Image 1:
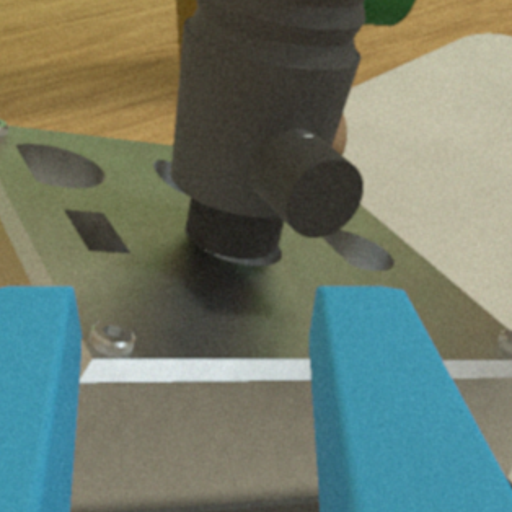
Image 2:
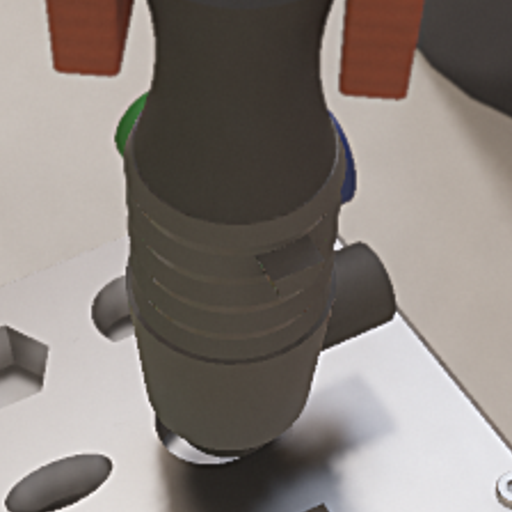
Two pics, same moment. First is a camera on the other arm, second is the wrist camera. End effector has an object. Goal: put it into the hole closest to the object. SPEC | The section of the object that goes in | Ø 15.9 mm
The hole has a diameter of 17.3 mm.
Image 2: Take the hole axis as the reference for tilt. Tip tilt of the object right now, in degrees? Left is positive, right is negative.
+3.2°
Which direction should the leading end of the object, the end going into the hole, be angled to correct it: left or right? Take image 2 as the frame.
right
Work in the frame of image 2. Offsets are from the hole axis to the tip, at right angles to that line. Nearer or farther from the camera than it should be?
nearer
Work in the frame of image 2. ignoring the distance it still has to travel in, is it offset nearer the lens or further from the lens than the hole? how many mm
nearer the lens, 1 mm
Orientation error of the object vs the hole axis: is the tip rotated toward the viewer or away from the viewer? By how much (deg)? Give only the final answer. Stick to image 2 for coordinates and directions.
6.3 deg away
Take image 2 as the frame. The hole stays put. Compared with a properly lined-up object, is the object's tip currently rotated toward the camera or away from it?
The tip is rotated 6.3° away from the camera.
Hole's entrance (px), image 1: (233, 240)
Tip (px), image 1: (231, 236)
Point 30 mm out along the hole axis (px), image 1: (287, 74)
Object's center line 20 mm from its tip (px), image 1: (254, 125)
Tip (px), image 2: (226, 413)
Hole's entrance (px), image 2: (211, 416)
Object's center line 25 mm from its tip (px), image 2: (229, 317)
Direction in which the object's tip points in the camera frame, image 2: [0.00, 0.55, 0.83]
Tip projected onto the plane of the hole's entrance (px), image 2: (227, 420)
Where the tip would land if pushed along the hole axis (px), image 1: (229, 245)
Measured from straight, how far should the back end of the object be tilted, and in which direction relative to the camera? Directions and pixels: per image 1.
4.2°, away from the camera
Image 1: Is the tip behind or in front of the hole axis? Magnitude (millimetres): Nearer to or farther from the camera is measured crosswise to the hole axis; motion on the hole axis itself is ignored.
2 mm in front
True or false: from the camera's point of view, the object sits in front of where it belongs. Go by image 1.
True
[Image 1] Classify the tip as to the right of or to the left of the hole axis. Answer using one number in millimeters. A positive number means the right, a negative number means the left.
0
